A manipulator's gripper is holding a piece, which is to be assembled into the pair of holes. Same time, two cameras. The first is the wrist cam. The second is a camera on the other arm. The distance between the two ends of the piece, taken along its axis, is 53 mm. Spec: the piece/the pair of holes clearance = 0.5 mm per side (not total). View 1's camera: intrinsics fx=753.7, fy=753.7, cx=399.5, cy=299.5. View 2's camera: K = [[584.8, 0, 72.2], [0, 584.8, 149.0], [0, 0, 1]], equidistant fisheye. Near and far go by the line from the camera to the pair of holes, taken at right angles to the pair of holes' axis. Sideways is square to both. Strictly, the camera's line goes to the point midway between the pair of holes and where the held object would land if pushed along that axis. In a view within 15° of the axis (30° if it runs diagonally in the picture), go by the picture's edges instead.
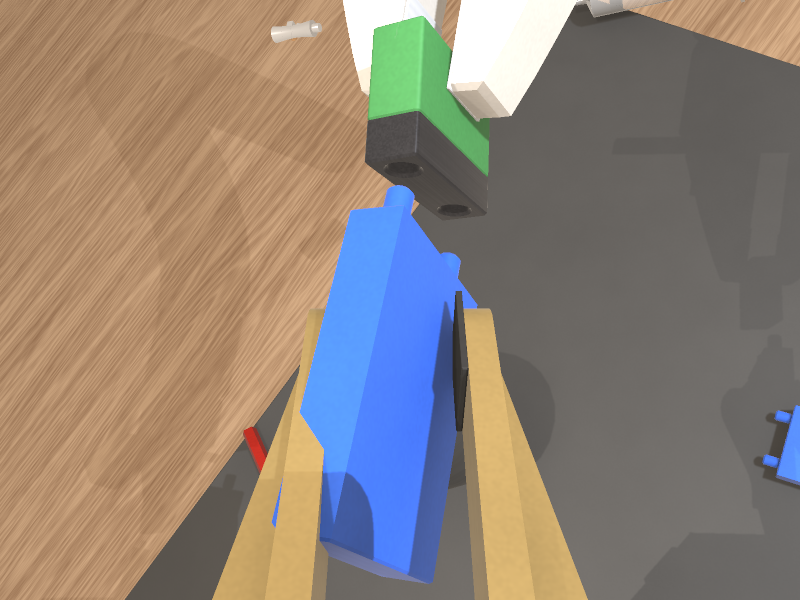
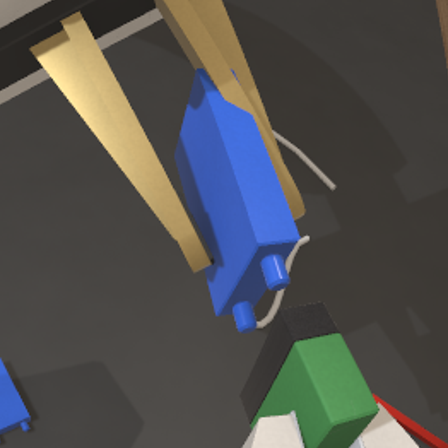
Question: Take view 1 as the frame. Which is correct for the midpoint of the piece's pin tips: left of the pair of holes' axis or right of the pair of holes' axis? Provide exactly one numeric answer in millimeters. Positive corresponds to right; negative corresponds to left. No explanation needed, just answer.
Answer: -0.4

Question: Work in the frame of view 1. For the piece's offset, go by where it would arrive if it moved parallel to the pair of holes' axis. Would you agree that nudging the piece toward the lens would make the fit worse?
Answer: Yes

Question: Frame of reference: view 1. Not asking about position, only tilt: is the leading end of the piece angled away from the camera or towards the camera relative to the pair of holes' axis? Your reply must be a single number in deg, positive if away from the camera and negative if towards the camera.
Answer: +12

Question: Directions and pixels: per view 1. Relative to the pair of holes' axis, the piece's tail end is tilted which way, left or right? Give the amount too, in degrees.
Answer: 8° left

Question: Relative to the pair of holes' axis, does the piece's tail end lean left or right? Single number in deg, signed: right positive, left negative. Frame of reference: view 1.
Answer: -8

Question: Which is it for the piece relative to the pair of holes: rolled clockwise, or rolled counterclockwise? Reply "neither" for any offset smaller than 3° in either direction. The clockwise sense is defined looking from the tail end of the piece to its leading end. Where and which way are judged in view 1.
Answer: neither

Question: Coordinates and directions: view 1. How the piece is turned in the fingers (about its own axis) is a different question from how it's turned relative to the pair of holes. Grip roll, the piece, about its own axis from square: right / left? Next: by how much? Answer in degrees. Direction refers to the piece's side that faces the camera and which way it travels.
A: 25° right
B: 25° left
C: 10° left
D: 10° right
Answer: B

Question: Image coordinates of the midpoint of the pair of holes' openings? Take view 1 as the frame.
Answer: [430, 191]

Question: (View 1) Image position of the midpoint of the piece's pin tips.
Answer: [426, 226]

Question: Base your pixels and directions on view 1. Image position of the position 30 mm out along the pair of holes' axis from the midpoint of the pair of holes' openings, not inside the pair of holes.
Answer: [422, 366]

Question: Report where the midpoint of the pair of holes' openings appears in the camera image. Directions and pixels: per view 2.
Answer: [278, 352]

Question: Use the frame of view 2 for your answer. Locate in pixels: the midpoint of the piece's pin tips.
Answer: [263, 310]

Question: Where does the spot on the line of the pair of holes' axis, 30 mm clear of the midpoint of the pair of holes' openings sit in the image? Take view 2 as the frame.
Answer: [229, 246]

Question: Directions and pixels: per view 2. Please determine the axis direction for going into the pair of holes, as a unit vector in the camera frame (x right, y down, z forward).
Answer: [0.14, 0.58, -0.81]

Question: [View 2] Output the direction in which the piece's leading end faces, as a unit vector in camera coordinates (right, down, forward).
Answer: [0.11, 0.76, -0.64]

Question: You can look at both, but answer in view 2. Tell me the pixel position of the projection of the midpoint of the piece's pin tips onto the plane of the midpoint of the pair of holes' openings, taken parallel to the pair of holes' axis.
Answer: [277, 340]

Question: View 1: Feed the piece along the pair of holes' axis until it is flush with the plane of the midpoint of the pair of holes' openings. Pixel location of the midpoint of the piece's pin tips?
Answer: [428, 181]
